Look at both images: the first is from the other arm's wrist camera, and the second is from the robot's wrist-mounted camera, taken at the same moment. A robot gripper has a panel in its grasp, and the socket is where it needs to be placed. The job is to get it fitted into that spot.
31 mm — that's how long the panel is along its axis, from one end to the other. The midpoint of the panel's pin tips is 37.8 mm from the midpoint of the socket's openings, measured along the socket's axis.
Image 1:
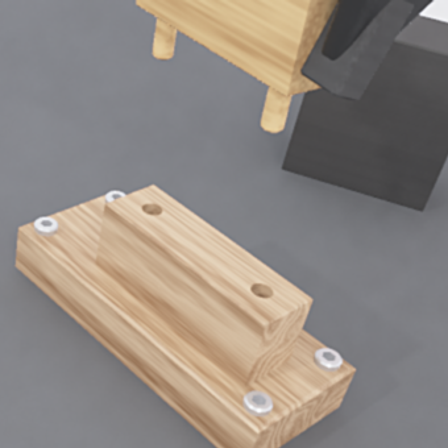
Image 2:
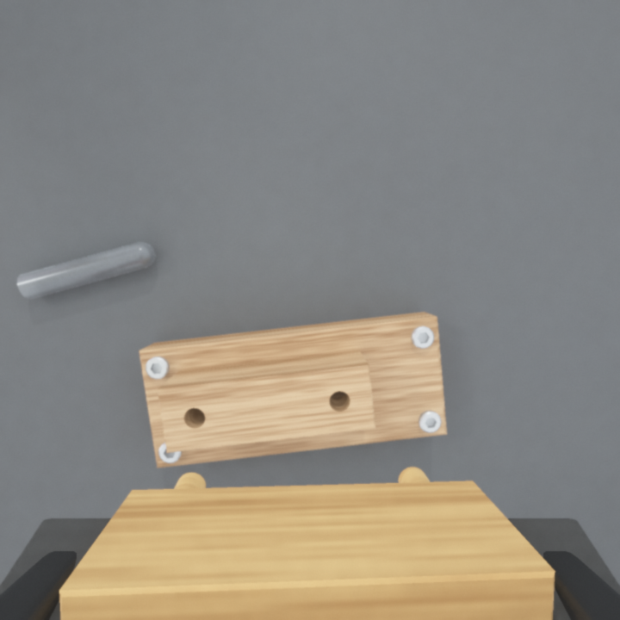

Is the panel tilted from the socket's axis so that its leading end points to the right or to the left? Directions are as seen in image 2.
left

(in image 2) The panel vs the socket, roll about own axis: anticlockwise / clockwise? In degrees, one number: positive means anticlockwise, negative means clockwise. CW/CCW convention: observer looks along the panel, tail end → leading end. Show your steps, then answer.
Across its leading end, its midline runs from (178, 485) to (424, 478)
Matched to the socket, that would run from (179, 498) to (423, 465)
So it's rolled about 6° clockwise
Answer: -6

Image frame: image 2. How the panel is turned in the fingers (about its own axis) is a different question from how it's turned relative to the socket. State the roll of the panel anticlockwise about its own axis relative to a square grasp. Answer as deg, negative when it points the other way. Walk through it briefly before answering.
Across its leading end, its midline runs from (178, 485) to (424, 478)
Square in the fingers, that would run from (178, 484) to (424, 478)
So it's rolled about 0°
Answer: 0

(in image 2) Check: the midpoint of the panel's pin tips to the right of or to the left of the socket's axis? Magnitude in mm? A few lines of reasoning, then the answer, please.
Leading end at (303, 481), socket at (267, 409)
Gap along the axis ≈ 37.8 mm
Pushed straight in, it lands at (302, 409)
Its miss has a component of 35.3 px to the right
Scale that way ≈ 3.83 px/mm
Offset = 35.3 / 3.83 = 9.2 mm
Answer: right, 9.2 mm

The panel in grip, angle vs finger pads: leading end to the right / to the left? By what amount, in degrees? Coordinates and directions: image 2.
left, 3°

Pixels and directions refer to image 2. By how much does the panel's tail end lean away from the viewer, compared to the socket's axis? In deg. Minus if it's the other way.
-2
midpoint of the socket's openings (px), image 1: (204, 248)
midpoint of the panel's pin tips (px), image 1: (213, 90)
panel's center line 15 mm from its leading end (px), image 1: (225, 24)
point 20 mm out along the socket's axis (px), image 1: (222, 179)
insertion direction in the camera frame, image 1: [-0.12, 0.75, 0.66]
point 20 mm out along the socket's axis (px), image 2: (259, 440)
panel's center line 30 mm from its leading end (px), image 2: (314, 617)
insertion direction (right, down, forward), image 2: [-0.02, -0.10, 0.99]
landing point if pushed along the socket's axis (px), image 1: (181, 227)
